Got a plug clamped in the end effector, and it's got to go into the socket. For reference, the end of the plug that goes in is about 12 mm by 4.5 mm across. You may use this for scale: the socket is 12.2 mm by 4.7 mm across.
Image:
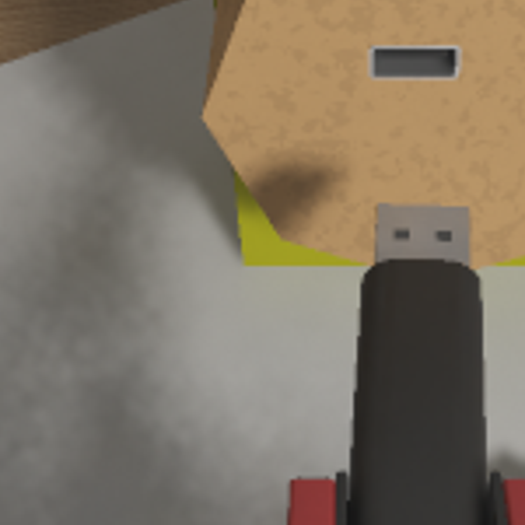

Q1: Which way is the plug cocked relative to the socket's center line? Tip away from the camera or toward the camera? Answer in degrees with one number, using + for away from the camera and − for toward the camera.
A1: 0.3
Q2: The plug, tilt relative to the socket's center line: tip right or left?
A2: right
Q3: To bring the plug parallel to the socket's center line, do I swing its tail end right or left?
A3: right
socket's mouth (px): (414, 62)
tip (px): (422, 216)
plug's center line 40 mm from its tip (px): (418, 475)
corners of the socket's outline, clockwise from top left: (373, 48), (457, 48), (454, 76), (372, 76)
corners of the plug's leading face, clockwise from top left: (376, 202), (470, 205), (467, 230), (375, 227)
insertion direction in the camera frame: [0.00, -0.79, 0.61]
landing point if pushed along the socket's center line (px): (414, 67)
